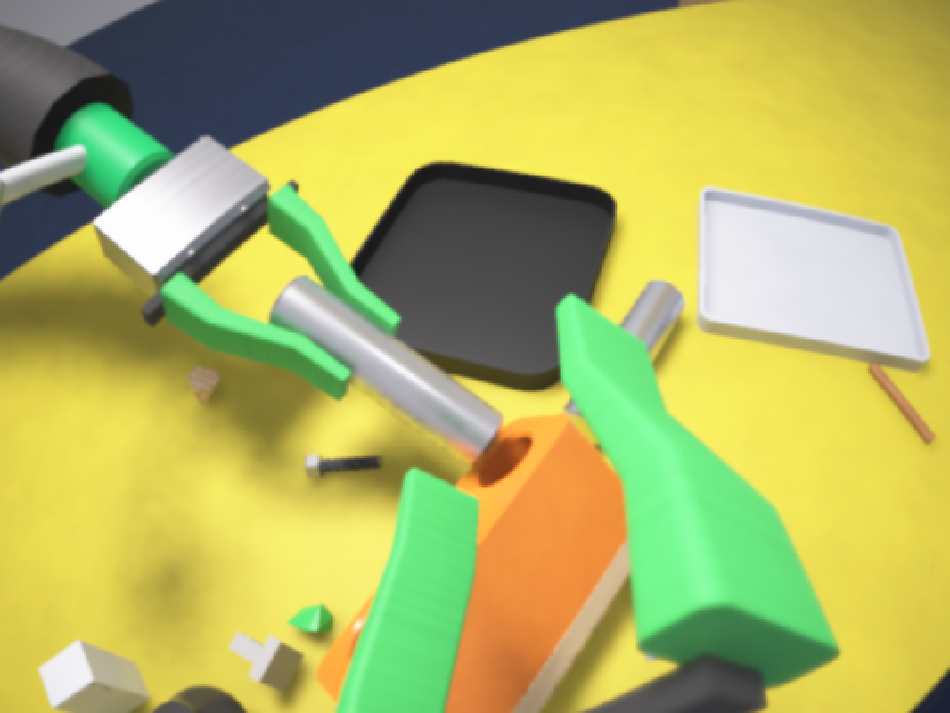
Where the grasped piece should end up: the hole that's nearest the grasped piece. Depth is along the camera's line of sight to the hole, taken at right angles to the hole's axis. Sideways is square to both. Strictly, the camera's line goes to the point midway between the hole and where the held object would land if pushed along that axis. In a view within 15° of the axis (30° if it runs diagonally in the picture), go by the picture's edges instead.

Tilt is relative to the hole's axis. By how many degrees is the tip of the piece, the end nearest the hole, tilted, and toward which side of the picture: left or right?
11.9° to the right
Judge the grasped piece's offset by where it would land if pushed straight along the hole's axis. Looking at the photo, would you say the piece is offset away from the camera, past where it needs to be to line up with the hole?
Yes
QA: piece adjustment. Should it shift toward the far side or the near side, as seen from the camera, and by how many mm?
Near side, 6.7 mm
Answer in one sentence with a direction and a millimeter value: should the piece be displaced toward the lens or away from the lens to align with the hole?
It should be displaced 6.7 mm toward the lens.
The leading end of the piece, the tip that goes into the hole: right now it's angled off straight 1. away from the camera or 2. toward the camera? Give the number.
2
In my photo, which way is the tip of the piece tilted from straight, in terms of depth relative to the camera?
Toward the camera
